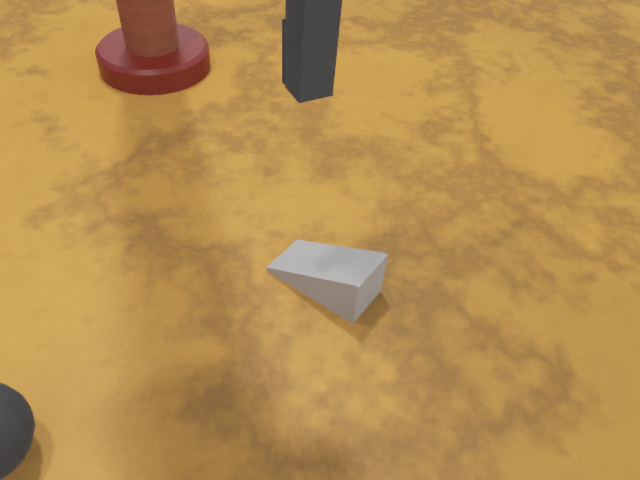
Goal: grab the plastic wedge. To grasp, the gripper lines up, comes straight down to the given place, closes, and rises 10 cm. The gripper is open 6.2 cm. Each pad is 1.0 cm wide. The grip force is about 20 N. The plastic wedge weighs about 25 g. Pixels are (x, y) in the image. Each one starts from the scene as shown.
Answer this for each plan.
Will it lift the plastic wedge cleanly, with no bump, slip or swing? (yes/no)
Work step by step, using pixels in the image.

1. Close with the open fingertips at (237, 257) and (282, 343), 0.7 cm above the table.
Way in: clear.
Between the pads: nothing. They close 1.3 cm to the side of it.
Answer: no

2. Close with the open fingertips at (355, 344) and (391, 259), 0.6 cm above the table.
Way in: clear.
The fingers overlap it by 2.3 cm from their tips.
They meet a corner or a slope.
That's too steep for friction to hold.
Answer: no
